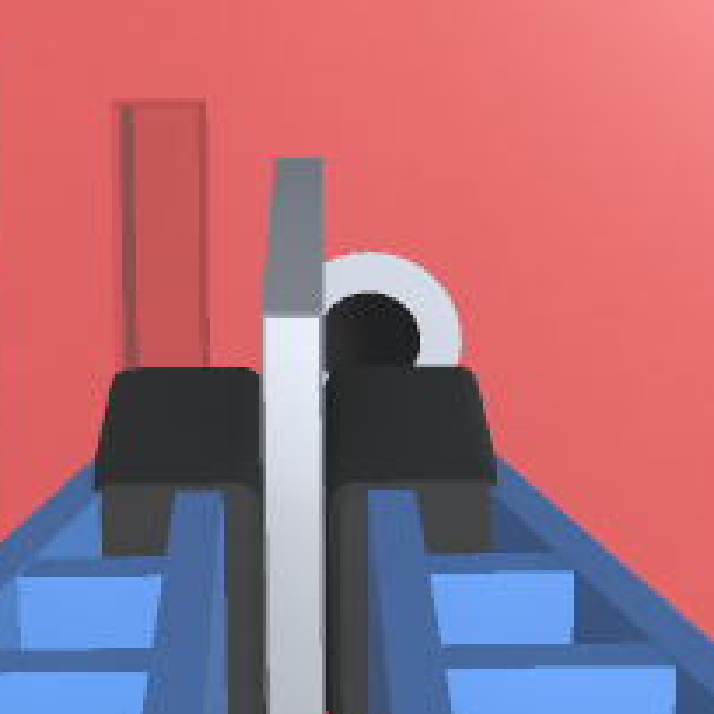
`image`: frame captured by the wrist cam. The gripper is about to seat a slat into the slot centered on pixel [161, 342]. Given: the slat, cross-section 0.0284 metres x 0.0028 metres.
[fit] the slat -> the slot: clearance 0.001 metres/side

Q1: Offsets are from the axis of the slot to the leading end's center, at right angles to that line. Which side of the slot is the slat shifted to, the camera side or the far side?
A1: The camera side, 1.1 mm.
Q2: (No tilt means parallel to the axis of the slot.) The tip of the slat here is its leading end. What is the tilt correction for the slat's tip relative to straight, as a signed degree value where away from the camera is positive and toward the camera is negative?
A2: -2.0°
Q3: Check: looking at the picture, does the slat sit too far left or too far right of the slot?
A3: Too far right
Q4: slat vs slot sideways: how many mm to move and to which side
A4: 8.8 mm, left
